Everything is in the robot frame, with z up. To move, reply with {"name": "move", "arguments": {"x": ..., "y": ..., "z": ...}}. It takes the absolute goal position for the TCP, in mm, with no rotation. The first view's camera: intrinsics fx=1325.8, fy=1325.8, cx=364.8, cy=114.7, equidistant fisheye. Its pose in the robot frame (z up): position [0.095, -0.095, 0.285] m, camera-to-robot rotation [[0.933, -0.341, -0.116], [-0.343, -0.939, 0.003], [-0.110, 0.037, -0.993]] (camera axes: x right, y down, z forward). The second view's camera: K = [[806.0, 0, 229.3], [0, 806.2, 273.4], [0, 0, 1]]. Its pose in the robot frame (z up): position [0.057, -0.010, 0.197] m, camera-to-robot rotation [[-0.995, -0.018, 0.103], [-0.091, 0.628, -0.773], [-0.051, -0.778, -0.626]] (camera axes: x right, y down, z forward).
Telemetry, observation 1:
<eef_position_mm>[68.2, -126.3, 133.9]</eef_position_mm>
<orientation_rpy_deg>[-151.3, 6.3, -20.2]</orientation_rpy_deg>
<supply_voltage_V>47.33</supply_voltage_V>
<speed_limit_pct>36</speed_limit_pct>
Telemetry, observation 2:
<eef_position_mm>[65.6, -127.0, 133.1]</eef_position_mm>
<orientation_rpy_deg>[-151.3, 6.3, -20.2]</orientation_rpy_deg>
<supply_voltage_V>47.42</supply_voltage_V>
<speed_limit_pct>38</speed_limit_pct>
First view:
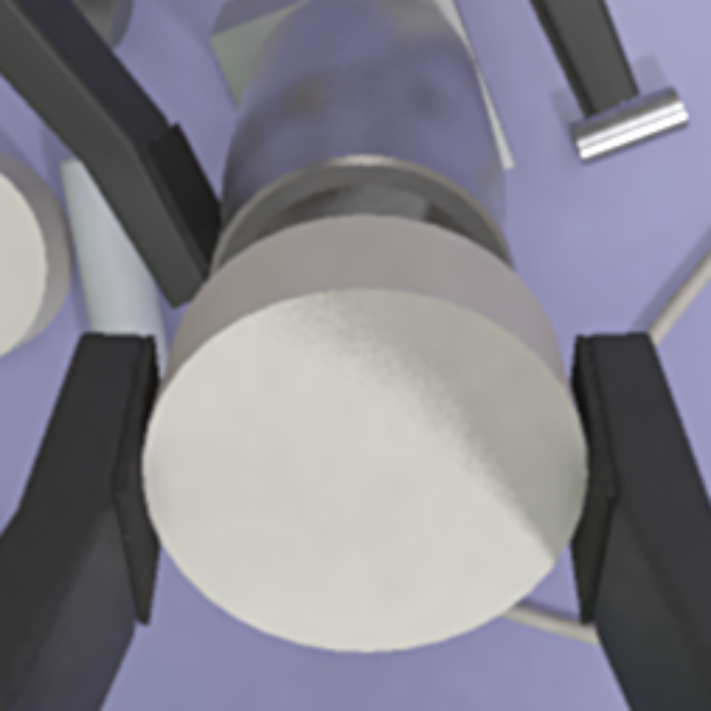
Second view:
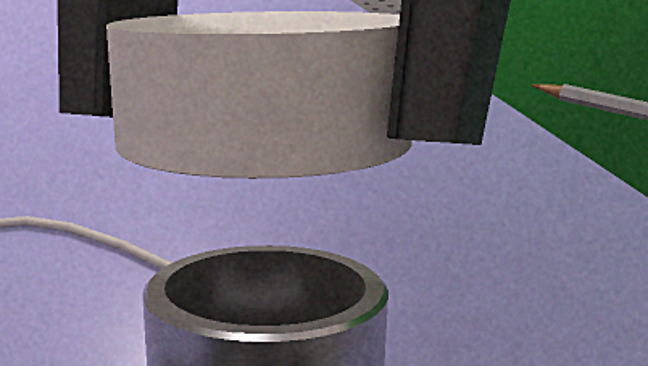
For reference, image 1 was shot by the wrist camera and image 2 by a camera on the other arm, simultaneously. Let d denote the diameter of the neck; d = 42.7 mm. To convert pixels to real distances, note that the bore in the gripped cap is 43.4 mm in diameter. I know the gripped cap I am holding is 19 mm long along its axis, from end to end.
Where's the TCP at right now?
[65.6, -127.0, 133.1]
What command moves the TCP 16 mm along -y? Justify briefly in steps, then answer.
Now at [65.6, -127.0, 133.1]
Move by [0.0, -16.0, 0.0]
x: 65.6 + 0.0 = 65.6
y: -127.0 - 16.0 = -143.0
z: 133.1 + 0.0 = 133.1
Final answer: {"name": "move", "arguments": {"x": 65.6, "y": -143.0, "z": 133.1}}
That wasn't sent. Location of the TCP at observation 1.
[68.2, -126.3, 133.9]
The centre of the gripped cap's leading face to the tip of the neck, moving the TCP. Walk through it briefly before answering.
Now at [65.6, -127.0, 133.1]
Move by [-0.2, 7.7, -23.7]
x: 65.6 - 0.2 = 65.4
y: -127.0 + 7.7 = -119.3
z: 133.1 - 23.7 = 109.4
Final answer: {"name": "move", "arguments": {"x": 65.4, "y": -119.3, "z": 109.4}}
